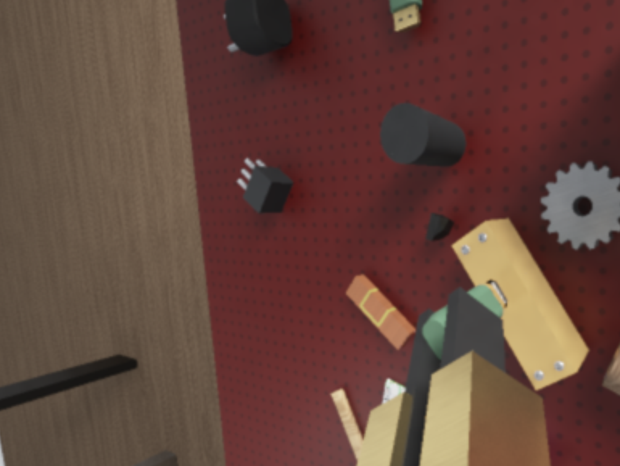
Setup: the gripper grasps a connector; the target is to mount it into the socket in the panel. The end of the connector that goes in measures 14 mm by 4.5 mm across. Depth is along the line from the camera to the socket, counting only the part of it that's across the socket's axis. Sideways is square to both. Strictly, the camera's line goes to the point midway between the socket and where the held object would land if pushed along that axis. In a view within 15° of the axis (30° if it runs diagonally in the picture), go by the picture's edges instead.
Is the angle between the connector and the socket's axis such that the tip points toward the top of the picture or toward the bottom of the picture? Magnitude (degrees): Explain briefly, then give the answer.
Tip at (495, 296)
50 mm back along its center line: (440, 340)
If it were straight, that would be at (434, 329)
The difference has a component of 12.1 px toward the bottom of the picture
At about 3.02 px/mm, that's 12.1 / 3.02 = 4.0 mm
Its back end leans asin(4.0 / 50) = 5° that way, so its tip points toward the top of the picture
=> Up, 5°
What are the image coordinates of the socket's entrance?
(497, 293)
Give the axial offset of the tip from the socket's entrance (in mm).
3.8 mm
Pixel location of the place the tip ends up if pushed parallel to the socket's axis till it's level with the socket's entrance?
(498, 295)
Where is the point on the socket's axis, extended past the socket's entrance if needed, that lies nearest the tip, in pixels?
(494, 295)
